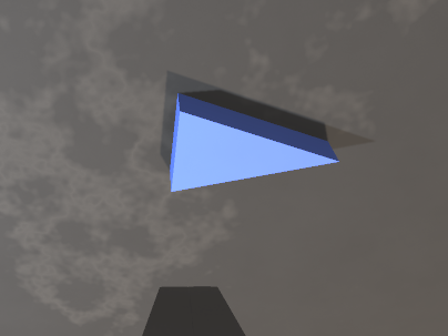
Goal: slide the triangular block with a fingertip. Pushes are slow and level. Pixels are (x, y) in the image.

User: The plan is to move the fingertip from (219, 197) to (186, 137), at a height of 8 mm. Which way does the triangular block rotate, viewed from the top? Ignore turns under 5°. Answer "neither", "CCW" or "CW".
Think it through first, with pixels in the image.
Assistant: In the image, it goes mostly up.
The center of mass is at (227, 146).
The push's line passes left of the center of mass.
Pushing up, left of the center of mass, turns it clockwise.
Answer: CW
